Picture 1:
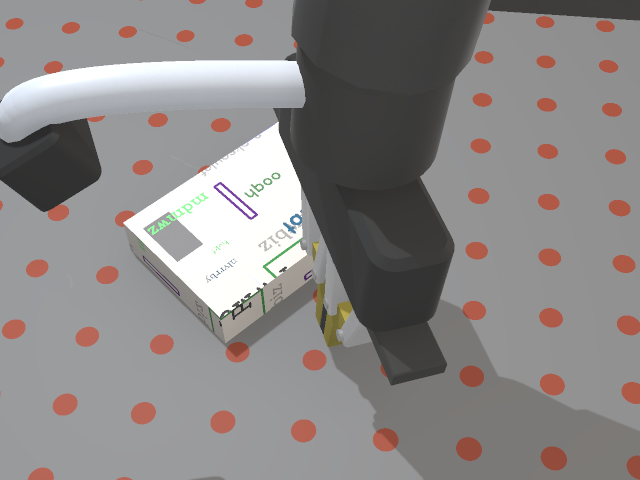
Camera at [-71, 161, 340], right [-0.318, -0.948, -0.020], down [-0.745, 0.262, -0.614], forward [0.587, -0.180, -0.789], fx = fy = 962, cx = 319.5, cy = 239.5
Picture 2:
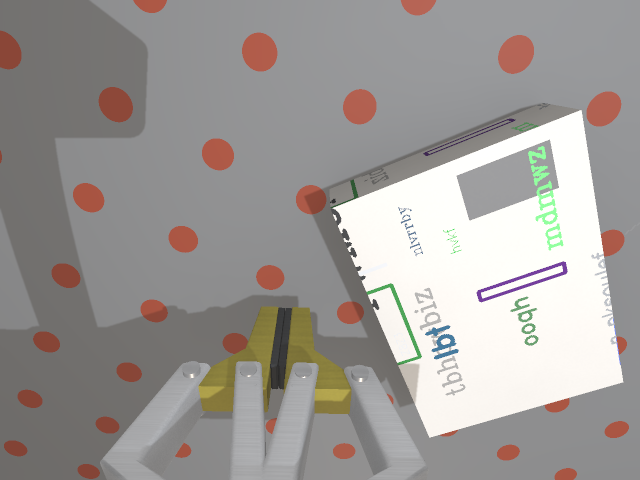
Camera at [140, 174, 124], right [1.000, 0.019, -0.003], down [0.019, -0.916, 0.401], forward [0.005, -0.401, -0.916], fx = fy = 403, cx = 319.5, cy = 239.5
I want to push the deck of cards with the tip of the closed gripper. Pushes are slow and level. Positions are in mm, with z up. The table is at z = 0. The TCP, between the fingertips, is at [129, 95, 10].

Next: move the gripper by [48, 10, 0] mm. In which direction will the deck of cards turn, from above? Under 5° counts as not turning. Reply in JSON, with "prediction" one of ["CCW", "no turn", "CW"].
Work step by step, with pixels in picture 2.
The push goes from [285, 318] to [429, 296].
In picture 2, it goes mostly right.
The center of mass is at [480, 288].
The push's line passes through the center of mass.
Pushing right, through the center of mass, slides it with almost no turn.
Answer: {"prediction": "no turn"}

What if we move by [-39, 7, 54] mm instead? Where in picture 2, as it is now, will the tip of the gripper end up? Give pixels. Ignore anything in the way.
[73, 436]
